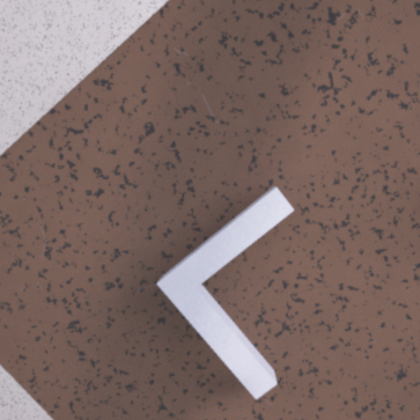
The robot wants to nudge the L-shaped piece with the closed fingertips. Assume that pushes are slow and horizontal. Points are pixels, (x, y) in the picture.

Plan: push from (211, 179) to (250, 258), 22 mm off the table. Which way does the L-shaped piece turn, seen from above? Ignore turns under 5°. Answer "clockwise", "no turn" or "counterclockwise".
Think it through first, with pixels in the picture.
In the picture, it goes mostly down.
The center of mass is at (225, 290).
The push's line passes right of the center of mass.
Pushing down, right of the center of mass, turns it clockwise.
Answer: clockwise
